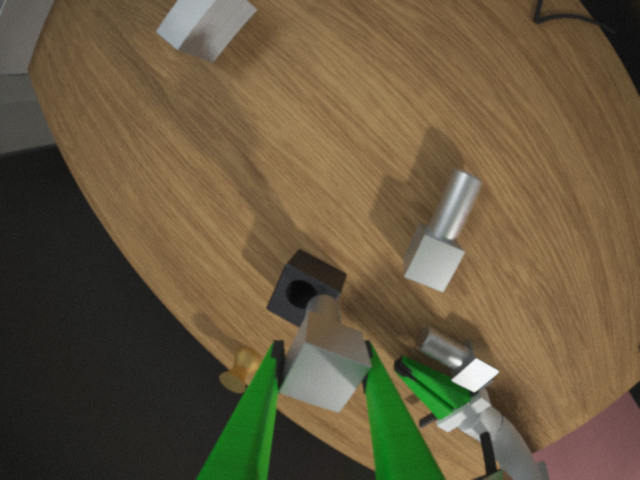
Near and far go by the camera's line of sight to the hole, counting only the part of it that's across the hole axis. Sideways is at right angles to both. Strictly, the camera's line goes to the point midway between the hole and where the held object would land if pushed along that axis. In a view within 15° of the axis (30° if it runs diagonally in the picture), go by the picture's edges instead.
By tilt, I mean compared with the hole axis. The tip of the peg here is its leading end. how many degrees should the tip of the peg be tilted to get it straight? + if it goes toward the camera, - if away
+15°

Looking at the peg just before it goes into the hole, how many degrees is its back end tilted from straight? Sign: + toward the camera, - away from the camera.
+15°

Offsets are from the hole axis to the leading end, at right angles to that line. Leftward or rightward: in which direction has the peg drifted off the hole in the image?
Rightward

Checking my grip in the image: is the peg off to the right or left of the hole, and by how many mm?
Right, 21.8 mm

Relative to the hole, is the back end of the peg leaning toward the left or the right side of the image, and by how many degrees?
Toward the right side, 8 degrees

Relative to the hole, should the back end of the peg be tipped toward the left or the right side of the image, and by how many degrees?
Toward the left side, 8 degrees

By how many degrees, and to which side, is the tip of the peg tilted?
8° to the left
